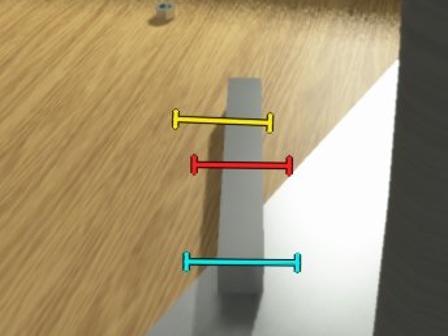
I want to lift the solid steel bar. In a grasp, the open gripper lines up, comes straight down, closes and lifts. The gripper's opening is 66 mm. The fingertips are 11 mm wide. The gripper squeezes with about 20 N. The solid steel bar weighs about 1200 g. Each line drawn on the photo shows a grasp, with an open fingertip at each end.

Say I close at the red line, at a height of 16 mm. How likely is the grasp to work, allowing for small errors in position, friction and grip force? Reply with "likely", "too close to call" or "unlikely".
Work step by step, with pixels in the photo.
Open fingertips: (194, 164) and (289, 165)
Way in: clear.
The fingers overlap it by 10 mm from their tips.
Width at the pads: 26 mm
Once gripped, the pads press on it head-on.
Weight: about 1200 g
Center of mass: (242, 168), 1 mm horizontally from the middle of where it's gripped
The pads can hold that.
Answer: likely
